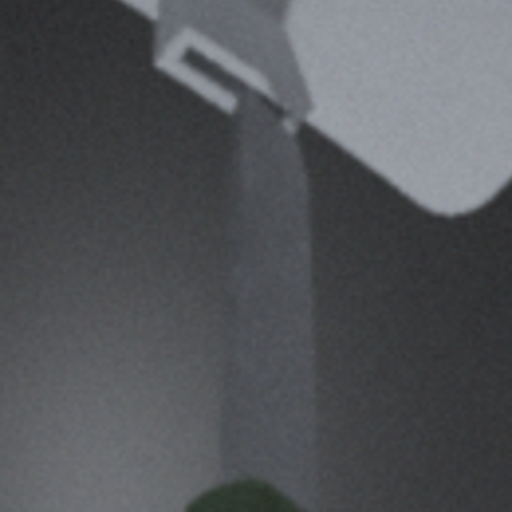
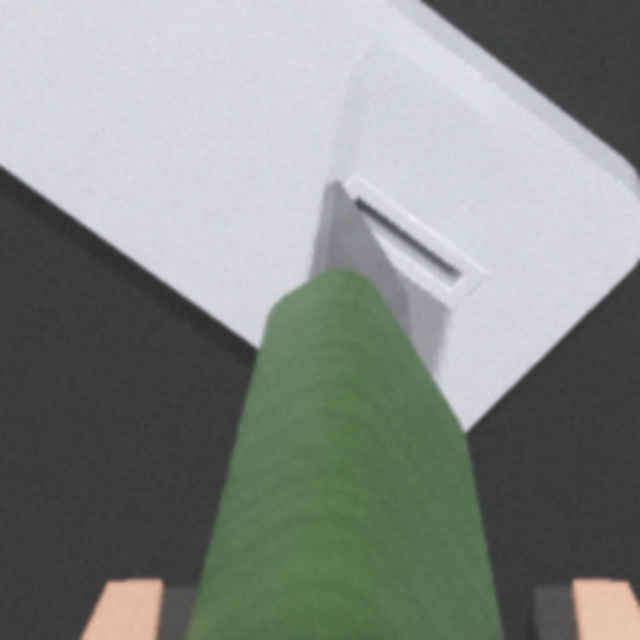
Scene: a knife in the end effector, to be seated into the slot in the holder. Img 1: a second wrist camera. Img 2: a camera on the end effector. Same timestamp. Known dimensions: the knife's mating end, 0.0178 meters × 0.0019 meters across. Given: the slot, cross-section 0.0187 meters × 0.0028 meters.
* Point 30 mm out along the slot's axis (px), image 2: (390, 369)

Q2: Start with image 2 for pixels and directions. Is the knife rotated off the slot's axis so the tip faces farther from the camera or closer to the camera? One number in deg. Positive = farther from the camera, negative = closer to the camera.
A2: 18.2

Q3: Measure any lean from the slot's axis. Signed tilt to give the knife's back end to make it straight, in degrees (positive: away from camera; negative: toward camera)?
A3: +18.2°

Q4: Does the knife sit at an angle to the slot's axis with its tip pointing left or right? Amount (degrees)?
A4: 2.2 degrees left

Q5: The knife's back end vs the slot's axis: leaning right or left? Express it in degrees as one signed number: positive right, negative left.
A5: 2.2
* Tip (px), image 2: (366, 228)
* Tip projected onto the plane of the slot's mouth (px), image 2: (367, 217)
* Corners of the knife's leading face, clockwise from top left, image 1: (243, 85), (249, 83), (298, 142), (292, 145)
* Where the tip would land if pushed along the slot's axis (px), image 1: (270, 108)
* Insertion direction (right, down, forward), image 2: [0.08, -0.35, 0.93]
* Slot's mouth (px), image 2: (404, 244)

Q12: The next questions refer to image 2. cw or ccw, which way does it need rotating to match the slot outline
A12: ccw

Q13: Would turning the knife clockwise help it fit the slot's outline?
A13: No.

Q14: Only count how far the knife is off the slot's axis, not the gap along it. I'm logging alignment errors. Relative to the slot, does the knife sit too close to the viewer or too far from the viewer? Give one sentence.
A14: It sits too close to the viewer.
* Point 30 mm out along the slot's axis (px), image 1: (247, 160)
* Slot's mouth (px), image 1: (235, 85)

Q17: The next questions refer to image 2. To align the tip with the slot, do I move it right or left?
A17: Right

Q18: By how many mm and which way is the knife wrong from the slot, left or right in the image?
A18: 6 mm left
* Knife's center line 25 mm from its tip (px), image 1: (271, 227)
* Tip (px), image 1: (271, 114)
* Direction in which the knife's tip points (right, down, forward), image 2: [0.00, -0.05, 1.00]
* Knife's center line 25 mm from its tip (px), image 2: (366, 269)
